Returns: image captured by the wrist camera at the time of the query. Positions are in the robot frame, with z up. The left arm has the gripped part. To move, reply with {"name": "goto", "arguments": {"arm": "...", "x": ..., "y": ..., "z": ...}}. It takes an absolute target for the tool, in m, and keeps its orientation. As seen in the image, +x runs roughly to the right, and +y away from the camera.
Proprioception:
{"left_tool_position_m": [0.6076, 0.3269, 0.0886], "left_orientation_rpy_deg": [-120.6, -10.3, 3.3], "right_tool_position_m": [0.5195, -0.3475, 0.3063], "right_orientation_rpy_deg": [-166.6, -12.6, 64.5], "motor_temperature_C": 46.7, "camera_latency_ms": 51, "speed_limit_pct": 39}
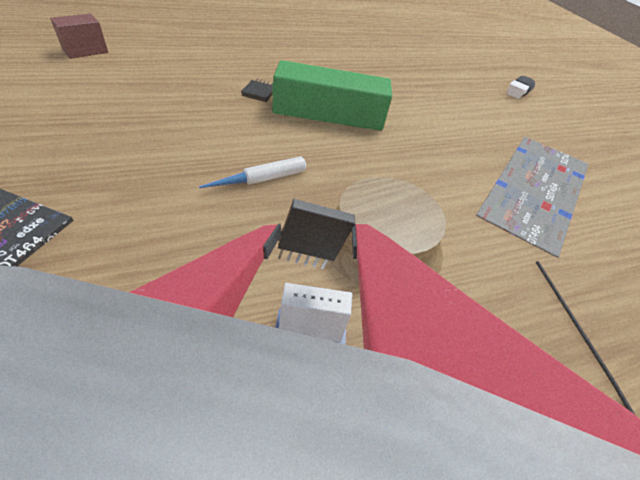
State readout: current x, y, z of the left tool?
[0.6076, 0.3269, 0.0886]

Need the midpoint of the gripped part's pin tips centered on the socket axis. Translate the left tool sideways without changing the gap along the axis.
{"name": "goto", "arguments": {"arm": "left", "x": 0.6163, "y": 0.3188, "z": 0.0886}}
